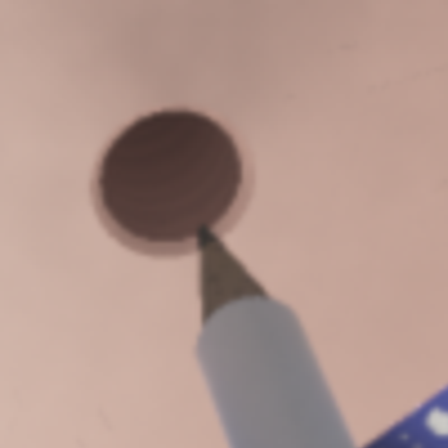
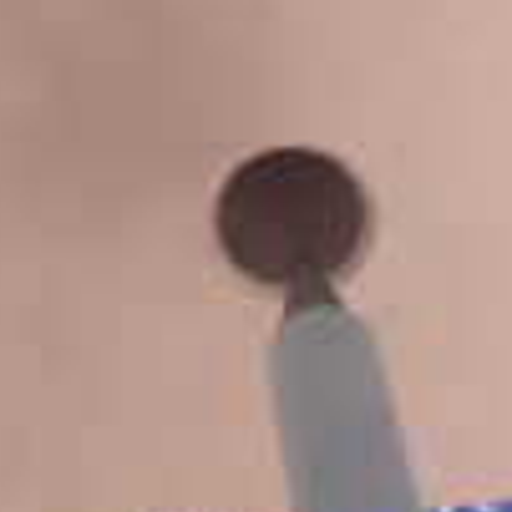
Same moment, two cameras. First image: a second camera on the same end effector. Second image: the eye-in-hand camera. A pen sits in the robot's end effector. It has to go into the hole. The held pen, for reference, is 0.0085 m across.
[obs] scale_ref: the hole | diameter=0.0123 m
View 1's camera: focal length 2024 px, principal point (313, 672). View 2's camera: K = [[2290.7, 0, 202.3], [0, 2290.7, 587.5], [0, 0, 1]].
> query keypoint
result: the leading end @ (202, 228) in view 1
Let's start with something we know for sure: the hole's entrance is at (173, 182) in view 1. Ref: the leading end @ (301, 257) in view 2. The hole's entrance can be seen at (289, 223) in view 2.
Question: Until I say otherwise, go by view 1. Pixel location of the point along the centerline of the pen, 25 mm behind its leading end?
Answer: (276, 409)
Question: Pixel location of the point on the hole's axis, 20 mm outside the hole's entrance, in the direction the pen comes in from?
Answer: (225, 303)
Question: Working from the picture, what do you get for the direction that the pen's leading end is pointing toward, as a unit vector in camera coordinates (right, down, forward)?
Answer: [-0.25, -0.68, 0.69]
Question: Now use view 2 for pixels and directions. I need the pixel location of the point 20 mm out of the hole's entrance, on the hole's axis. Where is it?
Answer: (301, 335)
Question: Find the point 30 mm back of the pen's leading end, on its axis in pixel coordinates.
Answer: (344, 455)
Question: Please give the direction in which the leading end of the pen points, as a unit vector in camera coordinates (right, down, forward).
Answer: [-0.06, -0.56, 0.83]
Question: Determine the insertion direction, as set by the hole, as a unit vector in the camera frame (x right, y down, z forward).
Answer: [-0.01, -0.54, 0.84]
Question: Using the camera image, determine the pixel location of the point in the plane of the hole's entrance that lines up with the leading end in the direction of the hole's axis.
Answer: (296, 215)
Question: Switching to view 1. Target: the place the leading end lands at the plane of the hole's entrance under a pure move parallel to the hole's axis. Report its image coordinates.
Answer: (183, 183)
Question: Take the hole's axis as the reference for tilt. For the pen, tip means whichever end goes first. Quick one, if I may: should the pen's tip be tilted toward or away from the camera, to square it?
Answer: Away
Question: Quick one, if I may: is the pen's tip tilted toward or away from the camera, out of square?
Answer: Toward
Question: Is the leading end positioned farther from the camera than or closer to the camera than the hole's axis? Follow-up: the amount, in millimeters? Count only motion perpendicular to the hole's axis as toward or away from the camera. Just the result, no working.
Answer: Farther, 0.4 mm
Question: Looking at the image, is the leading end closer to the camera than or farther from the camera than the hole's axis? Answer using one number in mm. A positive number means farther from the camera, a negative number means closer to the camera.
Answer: 0.4
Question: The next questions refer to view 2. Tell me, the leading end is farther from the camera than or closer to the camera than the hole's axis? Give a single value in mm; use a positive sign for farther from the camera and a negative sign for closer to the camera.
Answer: -0.6
